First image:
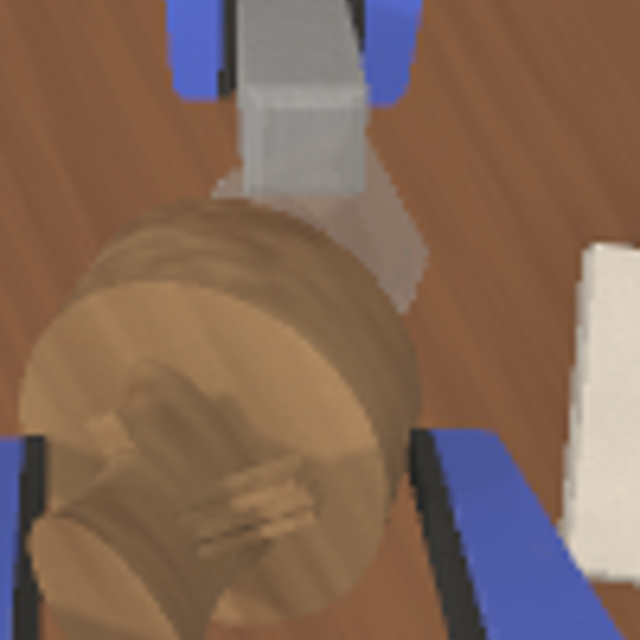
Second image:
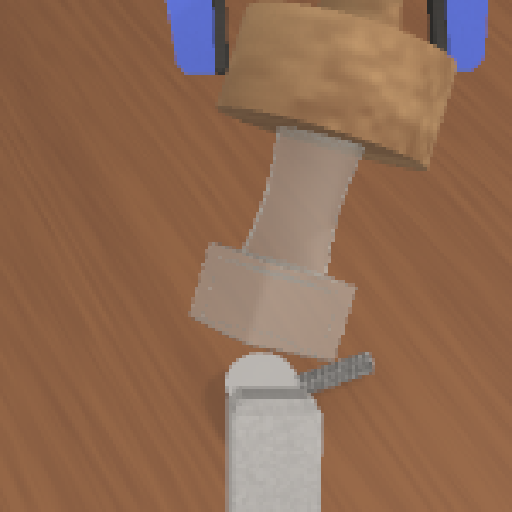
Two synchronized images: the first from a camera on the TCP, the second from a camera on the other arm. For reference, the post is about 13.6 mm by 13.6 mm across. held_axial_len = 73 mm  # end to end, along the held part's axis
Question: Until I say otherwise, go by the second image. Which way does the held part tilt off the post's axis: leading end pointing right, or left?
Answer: Left
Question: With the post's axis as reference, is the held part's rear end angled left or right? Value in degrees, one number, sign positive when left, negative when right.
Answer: -16
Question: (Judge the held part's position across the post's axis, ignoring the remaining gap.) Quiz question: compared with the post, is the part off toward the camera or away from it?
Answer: Away from it
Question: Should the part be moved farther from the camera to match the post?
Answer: No
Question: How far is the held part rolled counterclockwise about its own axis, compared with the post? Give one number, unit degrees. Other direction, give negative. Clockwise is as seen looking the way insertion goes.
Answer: +31
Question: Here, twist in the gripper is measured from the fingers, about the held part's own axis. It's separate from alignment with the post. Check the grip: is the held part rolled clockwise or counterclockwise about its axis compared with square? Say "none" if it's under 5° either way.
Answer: Counterclockwise
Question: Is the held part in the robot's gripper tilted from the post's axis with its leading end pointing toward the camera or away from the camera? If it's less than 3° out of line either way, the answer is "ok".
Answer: ok
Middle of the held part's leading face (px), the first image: [325, 216]
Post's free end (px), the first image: [306, 148]
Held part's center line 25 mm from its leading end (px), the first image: [268, 328]
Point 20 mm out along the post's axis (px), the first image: [318, 230]
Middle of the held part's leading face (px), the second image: [260, 338]
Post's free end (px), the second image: [273, 393]
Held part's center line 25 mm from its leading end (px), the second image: [306, 184]
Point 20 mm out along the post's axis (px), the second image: [274, 262]
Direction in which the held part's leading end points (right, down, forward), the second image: [-0.28, 0.94, 0.20]
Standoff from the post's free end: 8 mm
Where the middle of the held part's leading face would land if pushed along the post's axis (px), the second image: [260, 387]
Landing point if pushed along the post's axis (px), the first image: [320, 185]
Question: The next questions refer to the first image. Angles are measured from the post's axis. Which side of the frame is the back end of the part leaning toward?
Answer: Left
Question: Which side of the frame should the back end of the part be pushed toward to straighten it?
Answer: Right
